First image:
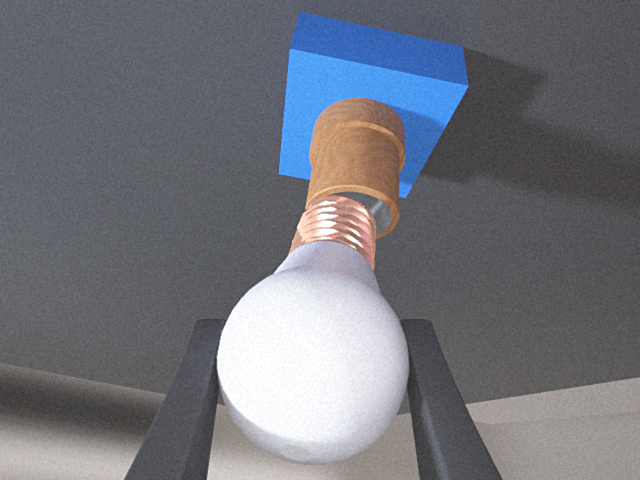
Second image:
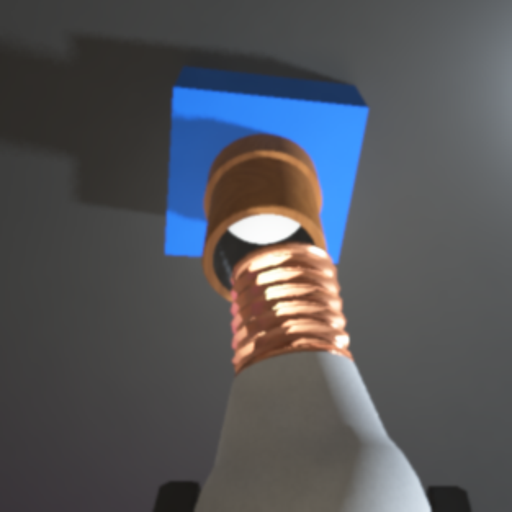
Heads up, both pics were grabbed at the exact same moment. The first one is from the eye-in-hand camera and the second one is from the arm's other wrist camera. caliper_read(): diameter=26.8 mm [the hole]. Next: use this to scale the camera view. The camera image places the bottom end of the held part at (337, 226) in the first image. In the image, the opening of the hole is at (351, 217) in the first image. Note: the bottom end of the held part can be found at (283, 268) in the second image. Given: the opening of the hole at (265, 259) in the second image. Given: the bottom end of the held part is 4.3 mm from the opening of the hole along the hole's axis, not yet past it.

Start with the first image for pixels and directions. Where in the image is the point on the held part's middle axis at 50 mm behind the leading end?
(315, 346)
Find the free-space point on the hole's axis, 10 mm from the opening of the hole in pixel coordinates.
(349, 241)
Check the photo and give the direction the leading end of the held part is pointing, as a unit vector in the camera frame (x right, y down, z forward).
[0.15, -0.60, 0.78]
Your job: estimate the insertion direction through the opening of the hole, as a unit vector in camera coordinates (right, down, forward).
[0.12, -0.85, 0.52]
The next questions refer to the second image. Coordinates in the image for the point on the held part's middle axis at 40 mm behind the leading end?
(302, 456)
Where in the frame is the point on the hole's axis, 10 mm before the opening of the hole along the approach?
(266, 286)
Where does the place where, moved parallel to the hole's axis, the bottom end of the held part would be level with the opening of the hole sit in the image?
(282, 258)
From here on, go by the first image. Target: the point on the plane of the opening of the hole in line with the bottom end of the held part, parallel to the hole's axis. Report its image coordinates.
(338, 216)
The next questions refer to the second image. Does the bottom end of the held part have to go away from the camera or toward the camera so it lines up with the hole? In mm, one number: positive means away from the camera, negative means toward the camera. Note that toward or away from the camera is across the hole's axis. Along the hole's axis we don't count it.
0.1
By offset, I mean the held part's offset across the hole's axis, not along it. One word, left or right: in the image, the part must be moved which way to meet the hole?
left
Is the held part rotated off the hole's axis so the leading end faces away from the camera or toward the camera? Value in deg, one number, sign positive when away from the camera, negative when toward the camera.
-20
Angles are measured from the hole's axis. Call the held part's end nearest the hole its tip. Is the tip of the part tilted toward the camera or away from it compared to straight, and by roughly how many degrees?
Toward the camera, 20°
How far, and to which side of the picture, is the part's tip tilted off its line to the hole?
2° to the left
